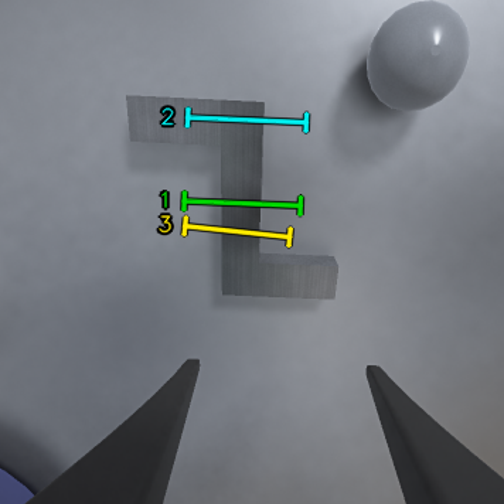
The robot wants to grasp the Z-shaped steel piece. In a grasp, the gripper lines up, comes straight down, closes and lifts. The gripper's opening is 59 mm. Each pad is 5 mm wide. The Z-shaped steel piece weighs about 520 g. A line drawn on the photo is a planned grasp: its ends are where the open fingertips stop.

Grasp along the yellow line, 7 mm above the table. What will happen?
It's held firmly, and lifts cleanly.
